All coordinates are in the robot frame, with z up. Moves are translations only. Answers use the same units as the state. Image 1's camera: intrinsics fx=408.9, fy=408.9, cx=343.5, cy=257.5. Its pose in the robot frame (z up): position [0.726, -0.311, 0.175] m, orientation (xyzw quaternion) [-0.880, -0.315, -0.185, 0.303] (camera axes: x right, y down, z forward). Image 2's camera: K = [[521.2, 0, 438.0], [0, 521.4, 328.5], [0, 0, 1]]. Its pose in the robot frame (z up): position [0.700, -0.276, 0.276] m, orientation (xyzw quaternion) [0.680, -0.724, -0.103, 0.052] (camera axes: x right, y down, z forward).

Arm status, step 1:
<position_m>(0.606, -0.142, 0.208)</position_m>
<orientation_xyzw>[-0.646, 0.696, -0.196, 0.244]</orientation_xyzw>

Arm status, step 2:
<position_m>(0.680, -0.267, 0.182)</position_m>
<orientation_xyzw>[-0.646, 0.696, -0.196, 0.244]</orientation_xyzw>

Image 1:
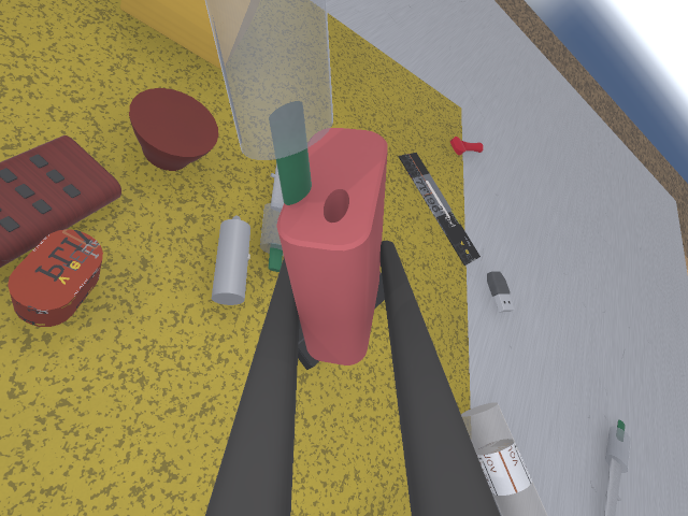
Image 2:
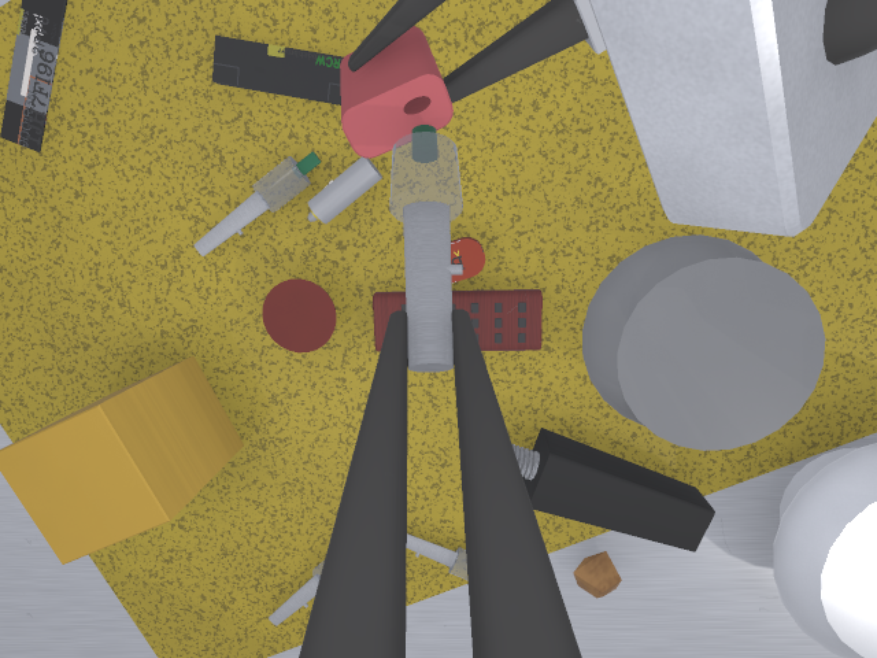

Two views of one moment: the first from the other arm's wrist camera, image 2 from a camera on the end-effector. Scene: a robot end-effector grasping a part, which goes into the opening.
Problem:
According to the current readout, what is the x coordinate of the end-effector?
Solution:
0.680
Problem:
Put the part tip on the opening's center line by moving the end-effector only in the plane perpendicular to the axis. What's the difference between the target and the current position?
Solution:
(0.005, 0.001, 0.004)
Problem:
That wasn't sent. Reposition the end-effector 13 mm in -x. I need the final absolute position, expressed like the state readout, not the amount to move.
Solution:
(0.667, -0.267, 0.182)
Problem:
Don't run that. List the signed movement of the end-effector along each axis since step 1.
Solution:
(0.074, -0.125, -0.026)
